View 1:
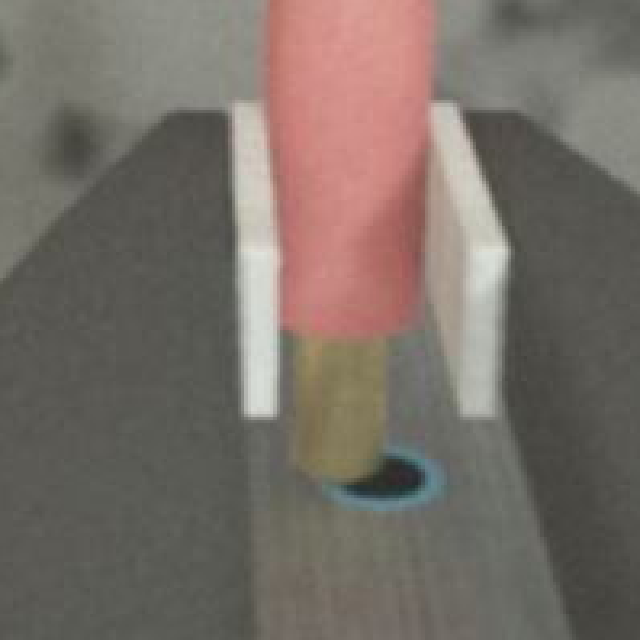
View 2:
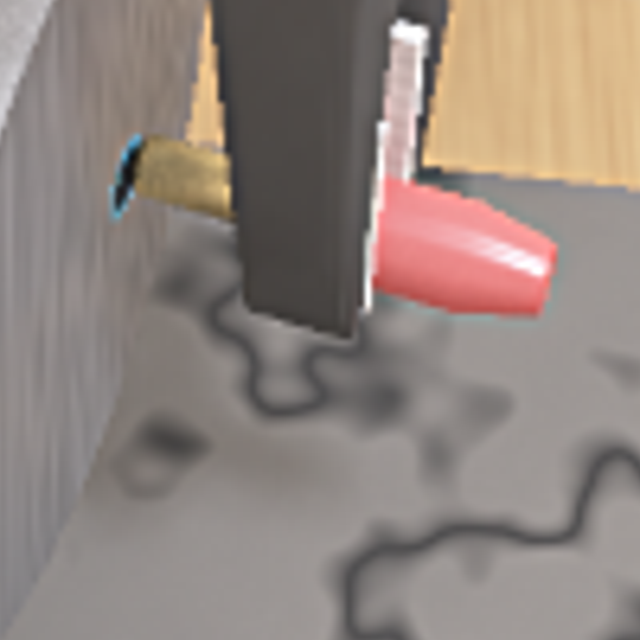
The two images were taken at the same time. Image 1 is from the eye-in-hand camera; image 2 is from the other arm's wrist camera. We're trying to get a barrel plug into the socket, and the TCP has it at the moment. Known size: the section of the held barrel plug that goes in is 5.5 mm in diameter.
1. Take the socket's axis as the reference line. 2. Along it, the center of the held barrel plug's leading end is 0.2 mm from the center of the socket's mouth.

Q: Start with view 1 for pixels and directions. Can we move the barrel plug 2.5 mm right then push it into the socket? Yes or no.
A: Yes. It's already straight, so go ahead.
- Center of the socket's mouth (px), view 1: (379, 476)
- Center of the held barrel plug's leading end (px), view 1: (338, 470)
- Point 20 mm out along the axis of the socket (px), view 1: (389, 166)
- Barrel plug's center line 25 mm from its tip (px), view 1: (348, 78)
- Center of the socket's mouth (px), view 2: (125, 177)
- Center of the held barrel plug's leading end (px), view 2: (137, 161)
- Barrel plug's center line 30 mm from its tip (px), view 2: (476, 260)
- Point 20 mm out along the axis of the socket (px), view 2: (351, 243)
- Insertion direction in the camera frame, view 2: [-0.93, -0.22, 0.29]
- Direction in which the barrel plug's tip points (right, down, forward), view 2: [-0.93, -0.22, 0.29]
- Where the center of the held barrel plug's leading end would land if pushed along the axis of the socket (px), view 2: (135, 161)
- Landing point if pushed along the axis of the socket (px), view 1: (337, 472)
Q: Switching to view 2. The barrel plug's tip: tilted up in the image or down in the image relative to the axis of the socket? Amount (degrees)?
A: 0°
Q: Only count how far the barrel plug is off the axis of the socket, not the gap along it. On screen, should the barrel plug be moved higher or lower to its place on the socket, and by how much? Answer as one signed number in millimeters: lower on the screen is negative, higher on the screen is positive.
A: -1.5 mm
